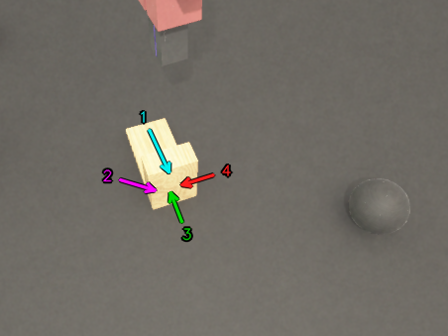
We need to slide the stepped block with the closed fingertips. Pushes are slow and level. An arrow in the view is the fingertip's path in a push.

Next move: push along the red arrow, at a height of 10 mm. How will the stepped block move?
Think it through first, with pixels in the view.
The push goes from [213, 175] to [182, 184].
In the view, it goes mostly left.
The center of mass is at [164, 167]. Projected to the push's height, it's at [165, 173].
The push's line passes below the center of mass.
Pushing left, below the center of mass, turns it clockwise.
Answer: It slides, and turns clockwise by about 20° (seen from above).
